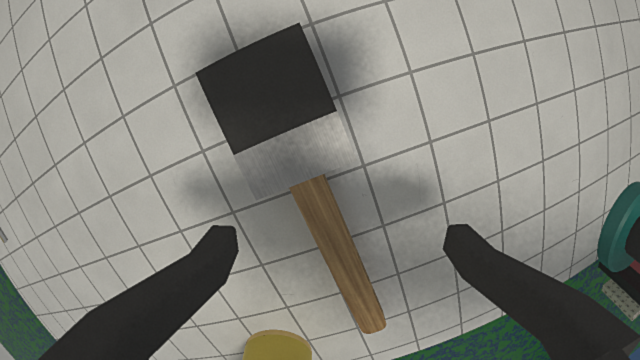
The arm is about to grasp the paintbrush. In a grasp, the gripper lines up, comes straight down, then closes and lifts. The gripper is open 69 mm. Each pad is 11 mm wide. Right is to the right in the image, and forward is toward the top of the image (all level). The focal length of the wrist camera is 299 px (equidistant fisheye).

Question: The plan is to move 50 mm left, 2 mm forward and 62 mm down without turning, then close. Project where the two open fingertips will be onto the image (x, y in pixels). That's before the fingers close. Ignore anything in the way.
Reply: [176, 174] and [302, 174]

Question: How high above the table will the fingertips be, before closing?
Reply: 8 mm

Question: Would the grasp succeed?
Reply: No

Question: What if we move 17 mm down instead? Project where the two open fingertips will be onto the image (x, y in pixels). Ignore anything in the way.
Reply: [247, 217] and [428, 216]

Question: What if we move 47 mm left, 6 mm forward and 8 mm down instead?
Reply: [126, 209] and [304, 215]

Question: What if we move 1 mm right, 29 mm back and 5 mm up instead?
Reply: [248, 314] and [435, 309]

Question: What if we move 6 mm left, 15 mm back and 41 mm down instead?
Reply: [248, 221] and [394, 222]
